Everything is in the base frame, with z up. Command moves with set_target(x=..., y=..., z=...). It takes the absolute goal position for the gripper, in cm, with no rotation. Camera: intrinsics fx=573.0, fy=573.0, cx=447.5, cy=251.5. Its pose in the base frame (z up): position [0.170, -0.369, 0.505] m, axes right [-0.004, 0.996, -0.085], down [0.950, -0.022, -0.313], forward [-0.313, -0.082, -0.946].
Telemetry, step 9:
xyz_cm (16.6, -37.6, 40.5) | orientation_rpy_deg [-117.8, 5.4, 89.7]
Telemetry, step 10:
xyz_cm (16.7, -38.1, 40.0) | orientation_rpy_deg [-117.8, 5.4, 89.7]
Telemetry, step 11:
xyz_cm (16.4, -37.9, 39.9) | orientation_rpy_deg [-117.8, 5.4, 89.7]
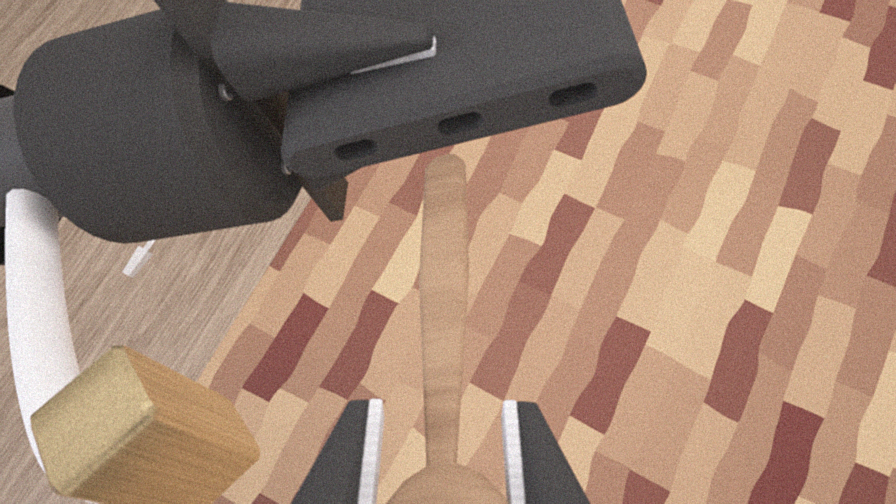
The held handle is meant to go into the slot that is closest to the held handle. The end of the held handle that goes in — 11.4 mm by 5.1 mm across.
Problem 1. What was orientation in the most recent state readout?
[-117.8, 5.4, 89.7]
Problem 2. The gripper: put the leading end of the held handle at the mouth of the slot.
set_target(x=15.8, y=-37.4, z=40.7)
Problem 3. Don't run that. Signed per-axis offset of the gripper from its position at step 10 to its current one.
(-0.3, 0.2, -0.1)
